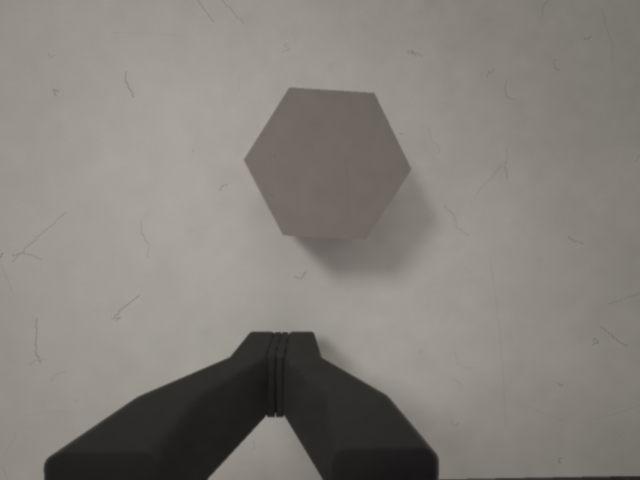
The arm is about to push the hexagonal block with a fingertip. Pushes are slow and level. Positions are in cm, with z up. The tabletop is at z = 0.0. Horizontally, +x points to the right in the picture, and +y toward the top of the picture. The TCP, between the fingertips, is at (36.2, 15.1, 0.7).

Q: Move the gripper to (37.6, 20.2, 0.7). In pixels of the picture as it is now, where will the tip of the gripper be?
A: (319, 215)

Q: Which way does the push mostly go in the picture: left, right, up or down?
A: up

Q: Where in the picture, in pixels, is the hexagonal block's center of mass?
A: (326, 171)

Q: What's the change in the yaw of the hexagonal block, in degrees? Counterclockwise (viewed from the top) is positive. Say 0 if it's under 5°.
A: 0
